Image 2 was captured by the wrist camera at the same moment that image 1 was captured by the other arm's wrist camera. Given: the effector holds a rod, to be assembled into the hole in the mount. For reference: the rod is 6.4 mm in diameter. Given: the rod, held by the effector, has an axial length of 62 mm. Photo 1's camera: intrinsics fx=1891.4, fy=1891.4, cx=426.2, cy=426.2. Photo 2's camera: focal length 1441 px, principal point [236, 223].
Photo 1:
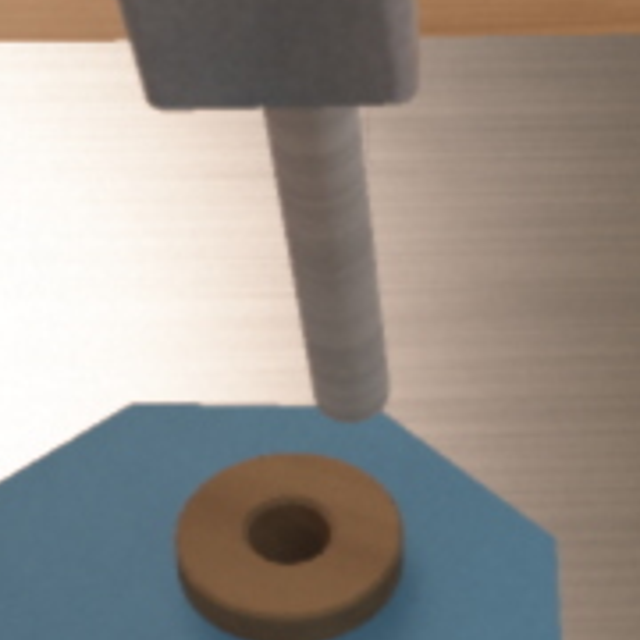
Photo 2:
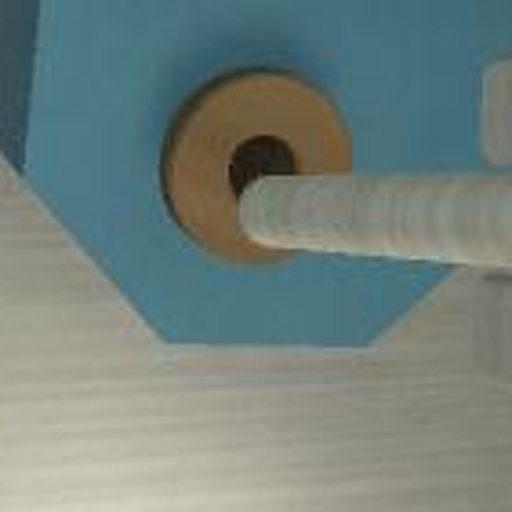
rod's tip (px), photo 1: [351, 390]
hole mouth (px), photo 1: [289, 529]
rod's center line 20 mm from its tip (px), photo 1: [330, 242]
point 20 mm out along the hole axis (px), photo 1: [281, 363]
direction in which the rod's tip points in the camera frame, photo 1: [0.04, 0.53, 0.85]
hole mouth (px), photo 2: [264, 171]
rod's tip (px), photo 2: [270, 210]
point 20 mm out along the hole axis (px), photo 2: [339, 222]
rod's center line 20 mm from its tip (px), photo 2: [379, 214]
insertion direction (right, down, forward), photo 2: [-0.32, -0.26, 0.91]
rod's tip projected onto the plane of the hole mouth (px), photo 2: [212, 167]
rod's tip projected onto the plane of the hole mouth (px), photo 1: [353, 531]
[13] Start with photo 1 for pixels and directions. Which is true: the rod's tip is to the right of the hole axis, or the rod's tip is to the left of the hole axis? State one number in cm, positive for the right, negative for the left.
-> 0.6
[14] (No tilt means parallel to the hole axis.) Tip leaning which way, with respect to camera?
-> Away from the camera.
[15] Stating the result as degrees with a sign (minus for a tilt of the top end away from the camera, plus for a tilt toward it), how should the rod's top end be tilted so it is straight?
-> -14°
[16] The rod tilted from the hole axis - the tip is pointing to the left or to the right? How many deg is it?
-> 4° right
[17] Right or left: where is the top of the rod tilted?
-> left
